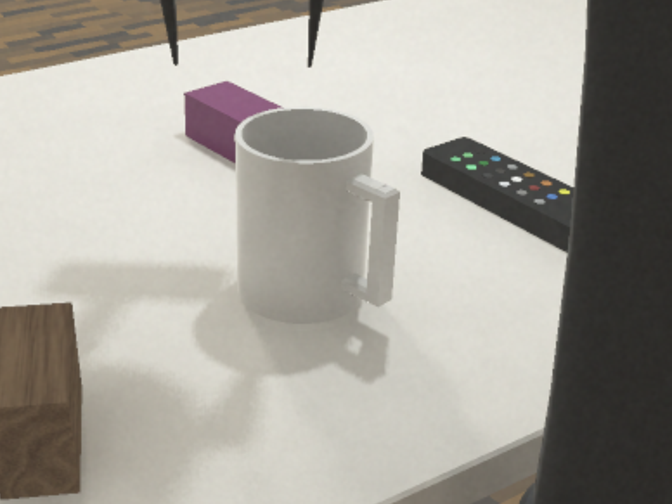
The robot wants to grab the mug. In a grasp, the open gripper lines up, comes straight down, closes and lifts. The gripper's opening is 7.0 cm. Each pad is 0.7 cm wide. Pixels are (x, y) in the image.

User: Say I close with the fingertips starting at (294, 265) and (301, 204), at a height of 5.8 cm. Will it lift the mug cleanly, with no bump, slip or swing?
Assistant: Yes
